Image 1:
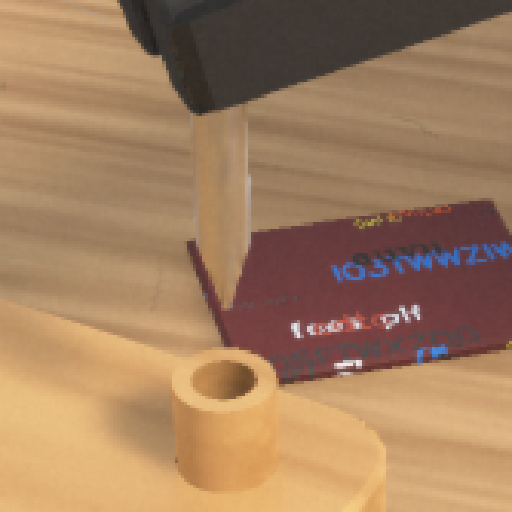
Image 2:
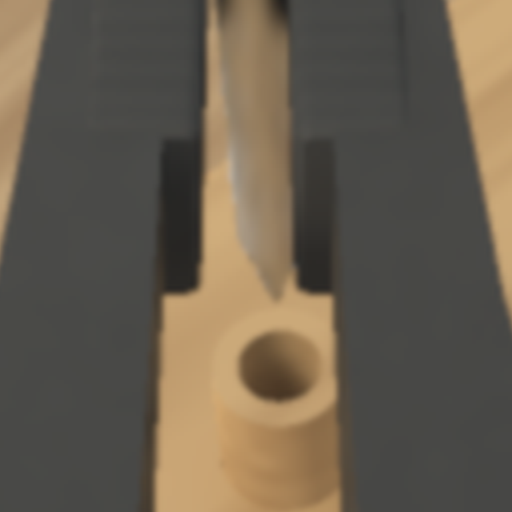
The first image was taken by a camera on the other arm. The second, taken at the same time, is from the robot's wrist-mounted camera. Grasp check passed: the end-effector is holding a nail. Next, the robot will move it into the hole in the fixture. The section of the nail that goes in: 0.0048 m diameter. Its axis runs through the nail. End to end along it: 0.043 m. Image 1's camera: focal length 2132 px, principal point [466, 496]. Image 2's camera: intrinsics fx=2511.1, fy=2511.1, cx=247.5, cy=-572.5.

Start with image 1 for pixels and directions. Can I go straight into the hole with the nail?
Yes. It's lined up and straight, so slide it straight in.
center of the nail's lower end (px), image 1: [226, 307]
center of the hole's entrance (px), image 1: [223, 379]
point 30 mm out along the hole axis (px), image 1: [212, 95]
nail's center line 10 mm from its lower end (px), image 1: [222, 214]
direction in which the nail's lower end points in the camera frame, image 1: [-0.04, 0.76, 0.65]
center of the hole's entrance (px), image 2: [279, 365]
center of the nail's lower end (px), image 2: [276, 298]
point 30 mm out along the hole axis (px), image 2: [255, 67]
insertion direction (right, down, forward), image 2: [0.06, 0.84, 0.54]
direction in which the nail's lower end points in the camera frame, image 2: [0.06, 0.84, 0.54]
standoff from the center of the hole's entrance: 8.0 mm
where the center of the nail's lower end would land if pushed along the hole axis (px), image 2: [282, 372]
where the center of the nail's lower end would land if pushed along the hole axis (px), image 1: [229, 377]
